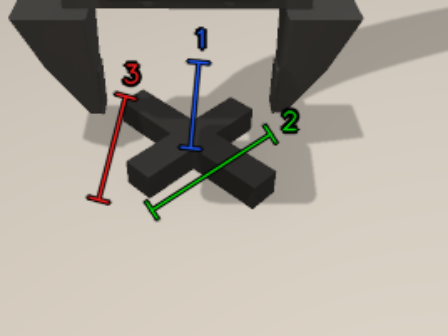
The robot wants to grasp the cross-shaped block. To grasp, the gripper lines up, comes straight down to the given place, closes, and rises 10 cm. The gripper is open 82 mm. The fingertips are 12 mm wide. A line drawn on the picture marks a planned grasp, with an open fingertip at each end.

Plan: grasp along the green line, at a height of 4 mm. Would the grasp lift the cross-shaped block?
Yes.
